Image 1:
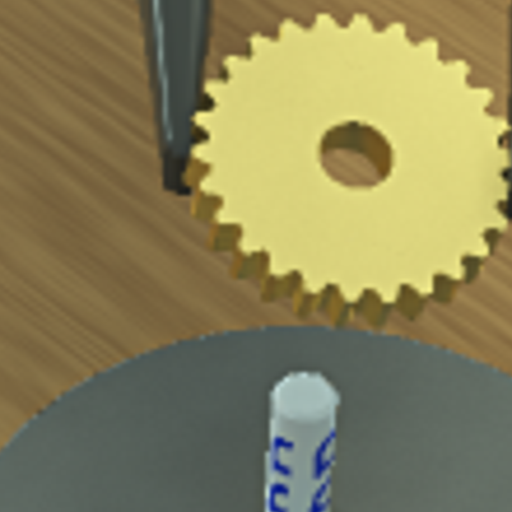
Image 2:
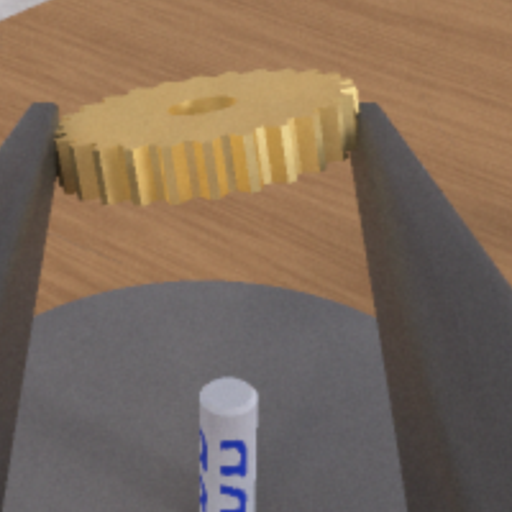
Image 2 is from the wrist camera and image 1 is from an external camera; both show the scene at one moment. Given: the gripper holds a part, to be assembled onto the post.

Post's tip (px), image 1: [305, 393]
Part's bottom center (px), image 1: [344, 182]
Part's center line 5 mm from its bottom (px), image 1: [351, 166]
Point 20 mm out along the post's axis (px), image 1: [312, 304]
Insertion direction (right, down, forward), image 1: [-0.01, 0.70, 0.72]
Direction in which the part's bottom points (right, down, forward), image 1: [-0.14, 0.47, 0.87]
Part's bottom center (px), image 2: [209, 157]
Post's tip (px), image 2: [228, 392]
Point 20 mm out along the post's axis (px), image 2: [229, 297]
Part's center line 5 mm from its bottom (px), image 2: [204, 125]
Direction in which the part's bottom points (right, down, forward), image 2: [0.15, 0.96, 0.25]
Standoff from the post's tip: 46.3 mm
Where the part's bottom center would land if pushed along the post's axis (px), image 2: [209, 391]
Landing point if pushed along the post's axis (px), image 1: [326, 396]

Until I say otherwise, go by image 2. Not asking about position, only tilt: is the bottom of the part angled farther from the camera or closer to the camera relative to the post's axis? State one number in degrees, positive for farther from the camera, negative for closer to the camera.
-15

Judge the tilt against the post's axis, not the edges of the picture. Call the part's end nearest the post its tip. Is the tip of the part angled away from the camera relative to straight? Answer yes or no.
no

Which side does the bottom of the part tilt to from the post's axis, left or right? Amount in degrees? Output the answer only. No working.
Right, 9 degrees

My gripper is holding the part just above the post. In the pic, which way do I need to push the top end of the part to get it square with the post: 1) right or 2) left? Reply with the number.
1

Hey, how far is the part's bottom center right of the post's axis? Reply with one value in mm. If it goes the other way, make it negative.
-3.3

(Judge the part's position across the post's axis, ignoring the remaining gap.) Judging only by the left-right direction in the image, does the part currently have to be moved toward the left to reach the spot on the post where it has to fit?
No
